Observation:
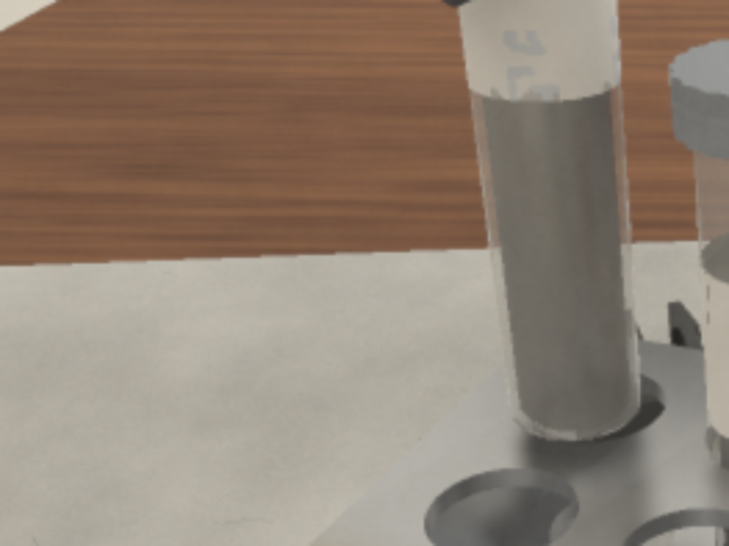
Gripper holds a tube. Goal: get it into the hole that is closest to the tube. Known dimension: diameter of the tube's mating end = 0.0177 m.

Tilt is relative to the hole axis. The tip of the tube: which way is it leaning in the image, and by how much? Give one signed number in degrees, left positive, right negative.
1.6°

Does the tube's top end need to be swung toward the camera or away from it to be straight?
The top end needs to be swung toward the camera.

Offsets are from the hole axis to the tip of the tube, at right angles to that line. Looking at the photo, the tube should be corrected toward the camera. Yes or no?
No

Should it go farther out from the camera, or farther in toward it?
Farther out from the camera, 4 mm.

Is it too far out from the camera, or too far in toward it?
Too far in toward the camera, 4 mm.

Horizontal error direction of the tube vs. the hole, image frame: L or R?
L
